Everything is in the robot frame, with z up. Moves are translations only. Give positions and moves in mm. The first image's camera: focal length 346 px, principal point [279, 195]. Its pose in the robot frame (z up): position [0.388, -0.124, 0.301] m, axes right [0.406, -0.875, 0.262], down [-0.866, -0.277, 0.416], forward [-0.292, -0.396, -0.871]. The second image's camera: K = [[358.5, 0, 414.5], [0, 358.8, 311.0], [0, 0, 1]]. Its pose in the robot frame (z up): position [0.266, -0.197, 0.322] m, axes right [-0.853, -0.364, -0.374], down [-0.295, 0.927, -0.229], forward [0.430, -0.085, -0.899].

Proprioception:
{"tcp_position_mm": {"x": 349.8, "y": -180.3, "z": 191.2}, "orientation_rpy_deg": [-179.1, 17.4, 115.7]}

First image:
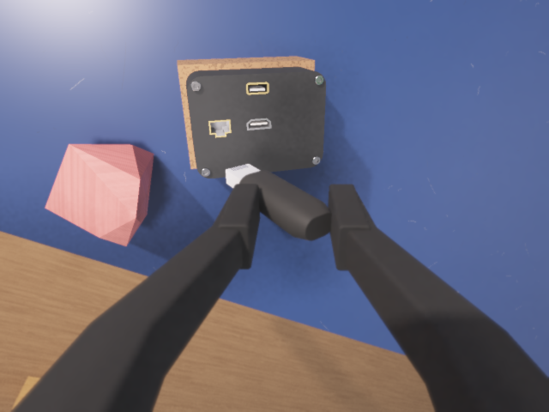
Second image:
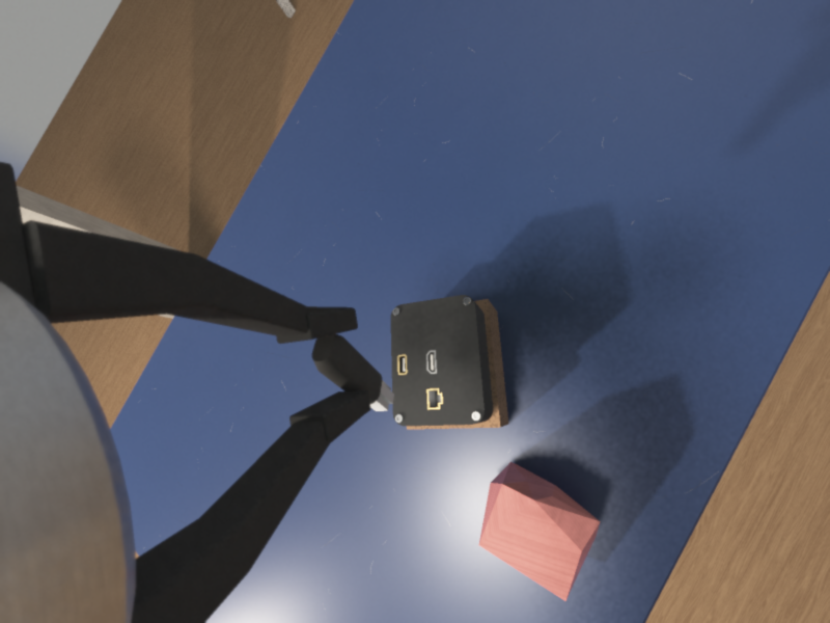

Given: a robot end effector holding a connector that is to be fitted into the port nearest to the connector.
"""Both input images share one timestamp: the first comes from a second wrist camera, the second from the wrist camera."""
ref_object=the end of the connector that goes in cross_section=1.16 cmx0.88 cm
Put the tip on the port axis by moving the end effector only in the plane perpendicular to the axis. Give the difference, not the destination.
{"x": 1.6, "y": -0.6, "z": 0.0}

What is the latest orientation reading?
[-179.1, 17.4, 115.7]
